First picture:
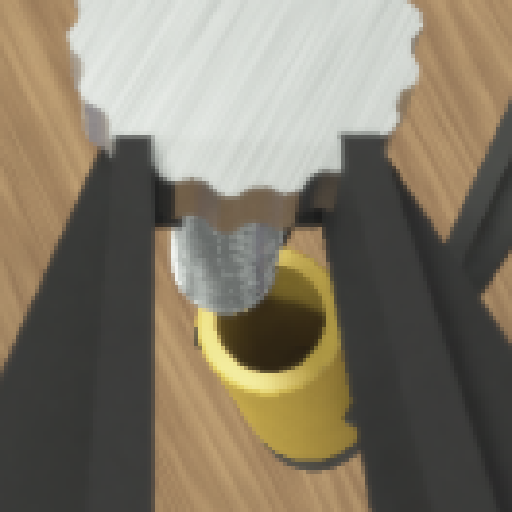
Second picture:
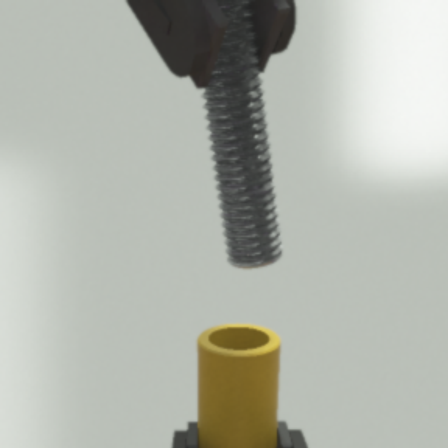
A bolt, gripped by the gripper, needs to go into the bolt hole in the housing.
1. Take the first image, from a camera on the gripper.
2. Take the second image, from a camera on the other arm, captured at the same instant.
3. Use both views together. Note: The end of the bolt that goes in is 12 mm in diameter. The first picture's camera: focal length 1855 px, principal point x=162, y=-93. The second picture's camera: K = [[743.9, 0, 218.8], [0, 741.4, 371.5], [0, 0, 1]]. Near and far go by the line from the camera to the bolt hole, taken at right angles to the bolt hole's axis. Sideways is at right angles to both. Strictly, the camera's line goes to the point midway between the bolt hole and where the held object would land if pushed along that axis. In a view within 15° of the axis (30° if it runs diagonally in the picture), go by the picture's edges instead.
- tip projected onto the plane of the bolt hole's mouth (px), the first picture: x=246, y=307
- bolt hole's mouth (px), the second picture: x=239, y=338
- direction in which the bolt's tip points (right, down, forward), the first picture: [0.00, 0.47, 0.88]
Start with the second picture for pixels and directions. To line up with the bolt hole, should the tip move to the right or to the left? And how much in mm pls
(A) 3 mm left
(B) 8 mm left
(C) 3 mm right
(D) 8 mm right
A
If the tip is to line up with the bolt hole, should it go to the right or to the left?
left
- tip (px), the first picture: x=224, y=264
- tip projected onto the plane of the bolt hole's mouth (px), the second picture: x=253, y=337
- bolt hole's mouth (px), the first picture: x=270, y=318
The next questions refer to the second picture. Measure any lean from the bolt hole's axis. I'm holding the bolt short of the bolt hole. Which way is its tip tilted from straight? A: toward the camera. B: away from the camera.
B
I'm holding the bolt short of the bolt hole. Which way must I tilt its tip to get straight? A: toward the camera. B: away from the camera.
A
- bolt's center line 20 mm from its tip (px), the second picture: x=242, y=161
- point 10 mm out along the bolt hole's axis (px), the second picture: x=239, y=294
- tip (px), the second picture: x=255, y=258
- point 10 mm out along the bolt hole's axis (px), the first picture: x=258, y=295
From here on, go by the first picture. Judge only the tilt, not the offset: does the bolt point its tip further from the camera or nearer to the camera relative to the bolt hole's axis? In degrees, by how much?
further, 5 deg
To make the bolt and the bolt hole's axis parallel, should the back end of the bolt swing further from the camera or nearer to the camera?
further
